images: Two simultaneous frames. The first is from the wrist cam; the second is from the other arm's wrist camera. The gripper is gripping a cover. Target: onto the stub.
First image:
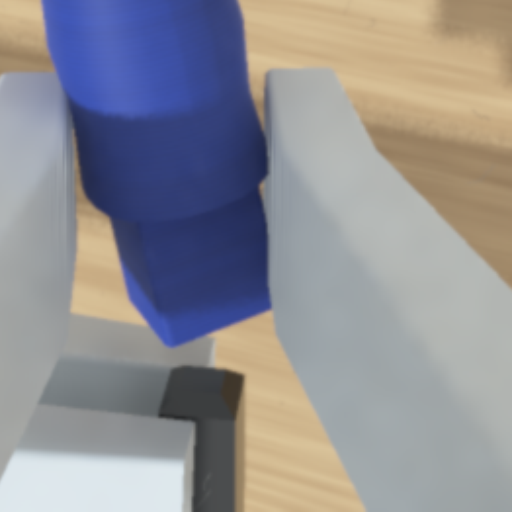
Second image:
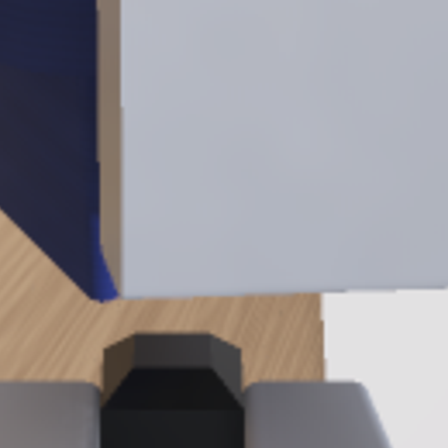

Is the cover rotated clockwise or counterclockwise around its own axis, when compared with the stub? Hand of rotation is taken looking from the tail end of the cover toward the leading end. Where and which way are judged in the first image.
Counterclockwise

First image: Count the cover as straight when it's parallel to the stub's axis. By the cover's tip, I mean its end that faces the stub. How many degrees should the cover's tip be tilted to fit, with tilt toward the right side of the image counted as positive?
-11°

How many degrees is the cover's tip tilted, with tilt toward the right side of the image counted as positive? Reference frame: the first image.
11°

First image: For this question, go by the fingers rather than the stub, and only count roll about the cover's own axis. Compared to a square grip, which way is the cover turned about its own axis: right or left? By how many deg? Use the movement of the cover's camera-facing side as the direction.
20° right

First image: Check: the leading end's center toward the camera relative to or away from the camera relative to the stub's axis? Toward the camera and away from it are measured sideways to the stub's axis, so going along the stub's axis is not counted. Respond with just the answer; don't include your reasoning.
Away

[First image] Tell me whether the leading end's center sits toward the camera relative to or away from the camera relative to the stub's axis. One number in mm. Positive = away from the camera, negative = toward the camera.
1.9

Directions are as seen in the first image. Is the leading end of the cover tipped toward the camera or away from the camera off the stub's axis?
Toward

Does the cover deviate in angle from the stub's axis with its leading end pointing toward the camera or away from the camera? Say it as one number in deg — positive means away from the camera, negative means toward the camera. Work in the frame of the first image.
-3
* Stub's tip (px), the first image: [202, 379]
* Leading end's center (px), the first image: [204, 302]
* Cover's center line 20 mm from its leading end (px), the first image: [168, 141]
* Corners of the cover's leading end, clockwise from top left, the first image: [126, 299], [237, 257], [287, 305], [168, 351]
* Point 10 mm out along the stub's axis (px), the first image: [201, 303]
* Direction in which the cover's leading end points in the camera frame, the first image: [0.20, 0.94, 0.29]
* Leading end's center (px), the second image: [140, 215]
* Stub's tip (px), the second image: [172, 349]
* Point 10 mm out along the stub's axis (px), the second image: [172, 199]
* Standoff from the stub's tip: 9.0 mm
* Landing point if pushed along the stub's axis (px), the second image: [141, 349]
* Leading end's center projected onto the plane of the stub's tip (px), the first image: [205, 369]

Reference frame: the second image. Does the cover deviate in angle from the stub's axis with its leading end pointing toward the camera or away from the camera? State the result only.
Away

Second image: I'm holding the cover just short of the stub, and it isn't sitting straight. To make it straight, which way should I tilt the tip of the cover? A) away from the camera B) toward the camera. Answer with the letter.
B
